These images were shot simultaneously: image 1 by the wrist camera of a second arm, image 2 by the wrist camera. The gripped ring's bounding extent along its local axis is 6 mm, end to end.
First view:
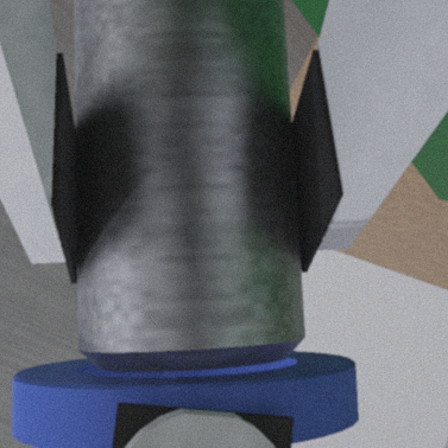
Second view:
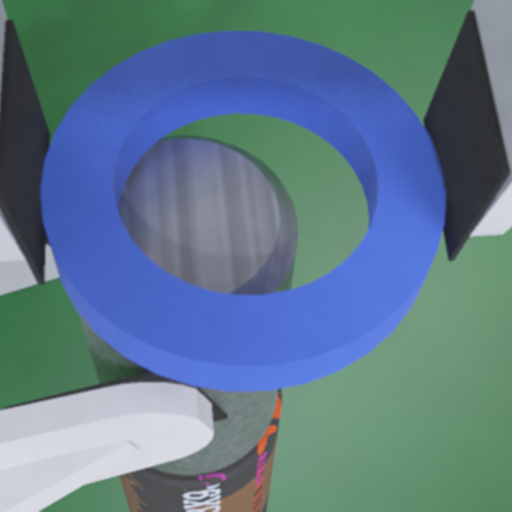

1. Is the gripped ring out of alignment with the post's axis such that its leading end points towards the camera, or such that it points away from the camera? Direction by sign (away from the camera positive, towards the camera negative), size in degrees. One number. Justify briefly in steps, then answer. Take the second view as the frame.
If it were straight, the gripped ring would be seen about 33° from end-on
It's seen about 33° from end-on
Its back end leans 33 - 33 = 0°
So: 0
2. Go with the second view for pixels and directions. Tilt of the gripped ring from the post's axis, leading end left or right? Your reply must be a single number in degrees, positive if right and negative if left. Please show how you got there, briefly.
Leading end at [245, 210]
10 mm back along its center line: [249, 151]
If it were straight, that would be at [247, 149]
The difference has a component of 1.6 px right
At about 11.09 px/mm, that's 1.6 / 11.09 = 0.1 mm
Its back end leans asin(0.1 / 10) = 1° that way, so its leading end points left
So: -1
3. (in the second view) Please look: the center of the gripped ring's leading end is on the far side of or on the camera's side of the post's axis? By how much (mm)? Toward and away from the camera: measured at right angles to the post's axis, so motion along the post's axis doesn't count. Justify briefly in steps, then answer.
The second view: leading end at [245, 210], post at [180, 216]
The first view: leading end at [187, 364], post at [193, 361]
Let g be the gap along the axis, d the offset away from the second view's camera, and s the offset to the right in the second view
s ≈ 6.4 mm
In the second view it looks 0.1 mm out along the axis: 0.55 g + 0.84 d - 0.05 s = 0.1
In the first view it looks 0.2 mm out along the axis: 1.0 g - 0.01 d - 0.08 s = 0.2
Solving: g = 0.7 mm, d = 0.0 mm
So: 0.0 mm
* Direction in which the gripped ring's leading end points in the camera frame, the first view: [-0.03, -0.98, 0.17]
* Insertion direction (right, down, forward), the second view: [-0.08, 0.59, 0.81]
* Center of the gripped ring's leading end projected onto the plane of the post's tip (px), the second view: [245, 214]
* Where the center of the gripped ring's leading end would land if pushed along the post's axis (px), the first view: [186, 357]
